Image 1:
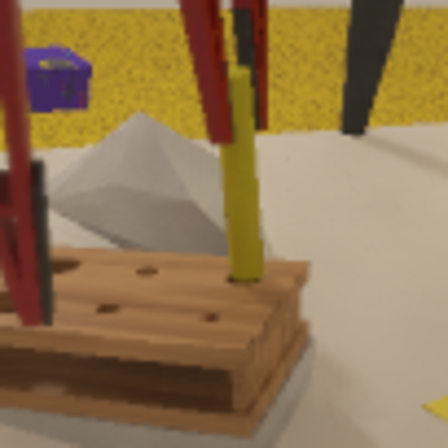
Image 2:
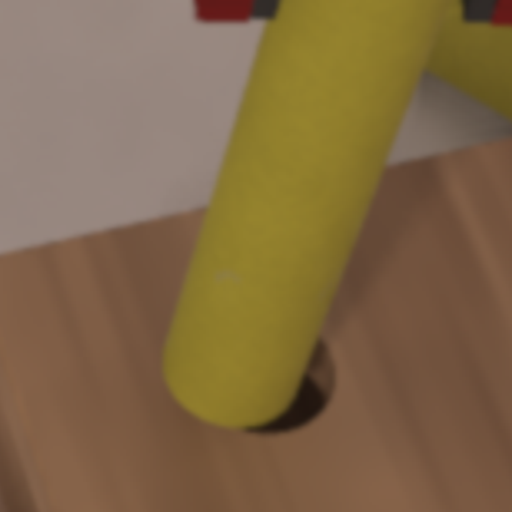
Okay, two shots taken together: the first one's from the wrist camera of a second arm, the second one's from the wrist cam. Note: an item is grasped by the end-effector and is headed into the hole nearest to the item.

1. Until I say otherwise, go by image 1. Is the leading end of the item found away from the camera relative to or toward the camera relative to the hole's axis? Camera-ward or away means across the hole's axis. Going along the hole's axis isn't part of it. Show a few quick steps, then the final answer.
Image 1: tip at [247, 273], hole at [243, 278]
Image 2: tip at [230, 367], hole at [263, 371]
Let g be the gap along the axis, d the offset away from image 1's camera, and s the offset to the right in image 1
s ≈ 1.3 mm
In image 1 it looks 1.3 mm out along the axis: 0.93 g + 0.36 d = 1.3
In image 2 it looks -0.2 mm out along the axis: 0.52 g - 0.61 d + 0.6 s = -0.2
Solving: g = 0.6 mm, d = 2.1 mm
=> Away
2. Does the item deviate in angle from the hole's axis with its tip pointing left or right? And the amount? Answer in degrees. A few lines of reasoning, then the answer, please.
Tip at [247, 273]
50 mm back along its center line: [233, 101]
If it were straight, that would be at [242, 96]
The difference has a component of 9.4 px left
At about 3.86 px/mm, that's 9.4 / 3.86 = 2.4 mm
Its rear end leans asin(2.4 / 50) = 3° that way, so its tip points right
=> Right, 3°
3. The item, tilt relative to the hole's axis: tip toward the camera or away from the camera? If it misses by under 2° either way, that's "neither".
Away
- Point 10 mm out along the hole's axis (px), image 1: [242, 245]
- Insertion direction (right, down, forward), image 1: [0.08, 0.90, 0.44]
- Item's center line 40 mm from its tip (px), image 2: [354, 15]
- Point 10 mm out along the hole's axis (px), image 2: [278, 295]
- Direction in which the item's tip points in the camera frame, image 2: [-0.10, 0.58, 0.81]
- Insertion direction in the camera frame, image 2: [-0.01, 0.58, 0.81]
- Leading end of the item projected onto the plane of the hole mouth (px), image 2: [229, 371]
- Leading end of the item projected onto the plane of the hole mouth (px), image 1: [247, 275]
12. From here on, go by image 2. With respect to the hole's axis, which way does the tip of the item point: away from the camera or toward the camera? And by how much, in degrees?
Toward, 1°
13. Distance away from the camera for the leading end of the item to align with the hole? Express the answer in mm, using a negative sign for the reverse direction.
0.5
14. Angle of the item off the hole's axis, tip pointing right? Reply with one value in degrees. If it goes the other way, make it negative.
-5
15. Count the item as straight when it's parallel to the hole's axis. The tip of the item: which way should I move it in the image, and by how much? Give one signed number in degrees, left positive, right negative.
-5°
